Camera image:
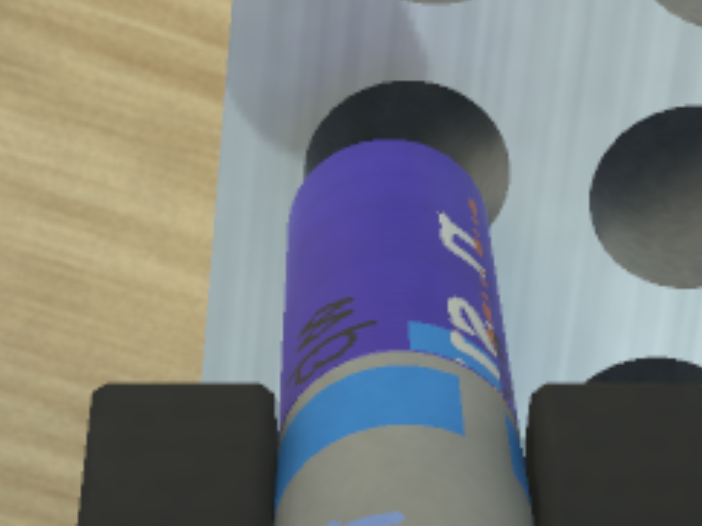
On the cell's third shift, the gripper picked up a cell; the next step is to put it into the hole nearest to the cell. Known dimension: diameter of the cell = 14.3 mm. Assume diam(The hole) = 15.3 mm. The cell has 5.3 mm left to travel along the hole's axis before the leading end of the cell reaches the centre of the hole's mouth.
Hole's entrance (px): (406, 174)
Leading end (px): (387, 226)
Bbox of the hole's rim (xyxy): [304, 80, 510, 265]
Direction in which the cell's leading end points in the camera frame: [-0.01, -0.31, 0.95]
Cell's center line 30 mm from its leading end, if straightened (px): (396, 495)
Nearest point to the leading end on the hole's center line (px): (408, 209)
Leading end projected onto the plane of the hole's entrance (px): (386, 190)
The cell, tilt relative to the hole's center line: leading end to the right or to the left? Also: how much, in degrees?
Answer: Left, 1 degree
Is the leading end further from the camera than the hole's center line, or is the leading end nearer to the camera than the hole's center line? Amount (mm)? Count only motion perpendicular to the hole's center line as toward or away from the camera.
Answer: Further, 1.3 mm
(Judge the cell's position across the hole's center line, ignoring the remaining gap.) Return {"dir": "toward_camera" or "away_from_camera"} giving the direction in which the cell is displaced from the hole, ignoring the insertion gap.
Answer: {"dir": "away_from_camera"}
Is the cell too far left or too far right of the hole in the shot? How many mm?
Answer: Left, 1.5 mm
